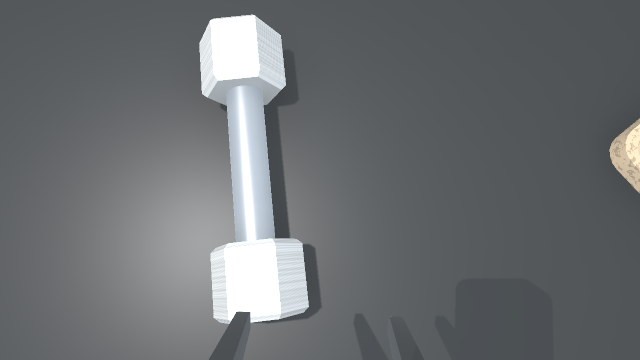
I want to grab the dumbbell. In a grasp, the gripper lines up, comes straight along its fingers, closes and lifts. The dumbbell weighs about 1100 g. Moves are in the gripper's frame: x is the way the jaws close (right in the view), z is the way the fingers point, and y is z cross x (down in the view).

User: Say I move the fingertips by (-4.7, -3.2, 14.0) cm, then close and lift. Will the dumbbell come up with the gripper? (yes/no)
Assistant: no
